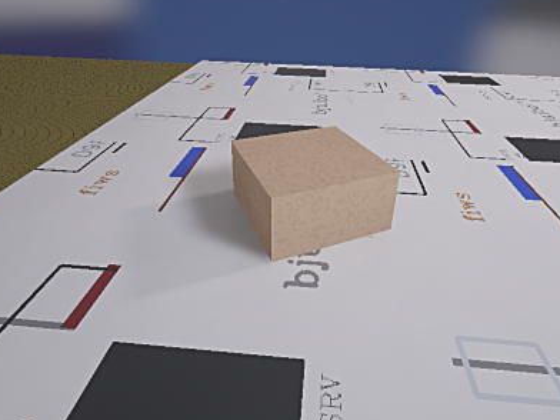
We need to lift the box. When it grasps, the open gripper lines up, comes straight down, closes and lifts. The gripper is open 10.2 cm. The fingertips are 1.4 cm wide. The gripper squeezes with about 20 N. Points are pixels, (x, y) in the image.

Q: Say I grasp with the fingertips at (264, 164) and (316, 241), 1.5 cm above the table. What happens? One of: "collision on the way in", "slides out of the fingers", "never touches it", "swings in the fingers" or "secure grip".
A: secure grip
